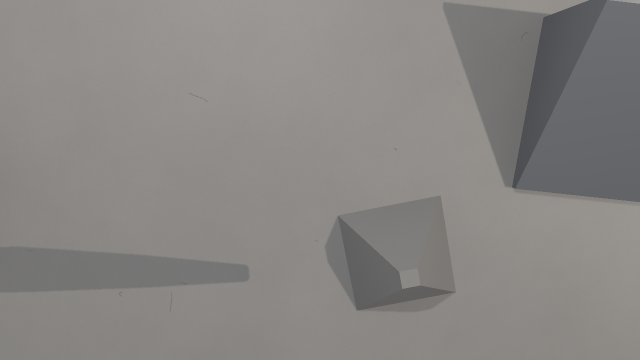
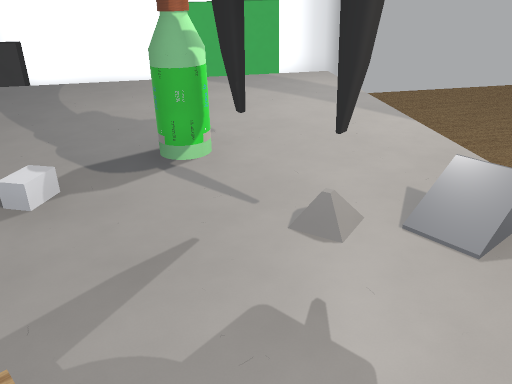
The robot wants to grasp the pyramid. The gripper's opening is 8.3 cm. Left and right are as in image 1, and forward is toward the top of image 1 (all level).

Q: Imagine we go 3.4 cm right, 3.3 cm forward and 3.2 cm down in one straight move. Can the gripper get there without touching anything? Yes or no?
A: Yes
